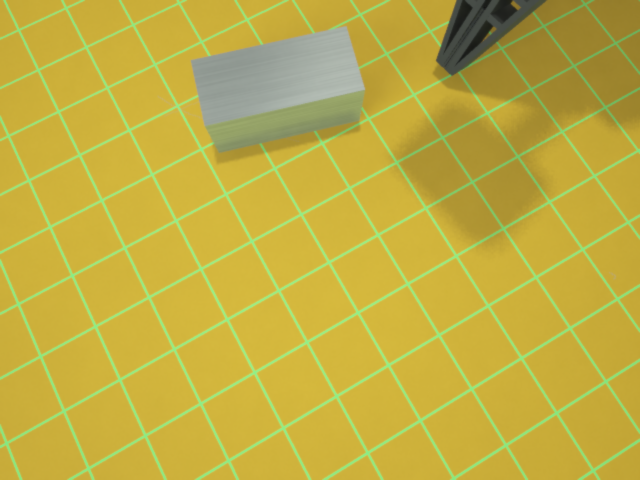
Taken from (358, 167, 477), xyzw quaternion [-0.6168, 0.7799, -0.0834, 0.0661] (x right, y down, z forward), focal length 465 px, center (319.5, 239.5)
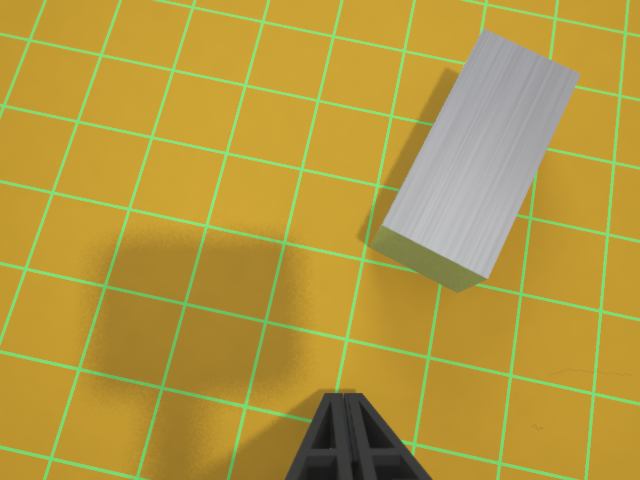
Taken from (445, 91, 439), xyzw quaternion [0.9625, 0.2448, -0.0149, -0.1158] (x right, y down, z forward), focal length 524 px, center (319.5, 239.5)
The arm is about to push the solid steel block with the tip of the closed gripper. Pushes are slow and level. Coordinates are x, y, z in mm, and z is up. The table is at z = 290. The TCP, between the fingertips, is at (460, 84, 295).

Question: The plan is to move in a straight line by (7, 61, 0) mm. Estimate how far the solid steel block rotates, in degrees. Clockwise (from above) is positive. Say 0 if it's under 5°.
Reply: -14

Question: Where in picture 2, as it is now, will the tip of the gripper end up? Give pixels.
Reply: (464, 229)

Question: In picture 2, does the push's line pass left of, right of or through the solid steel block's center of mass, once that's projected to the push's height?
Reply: Right of it

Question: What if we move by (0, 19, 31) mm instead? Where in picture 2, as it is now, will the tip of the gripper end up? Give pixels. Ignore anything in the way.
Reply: (394, 346)

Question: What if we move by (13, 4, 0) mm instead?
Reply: (394, 425)
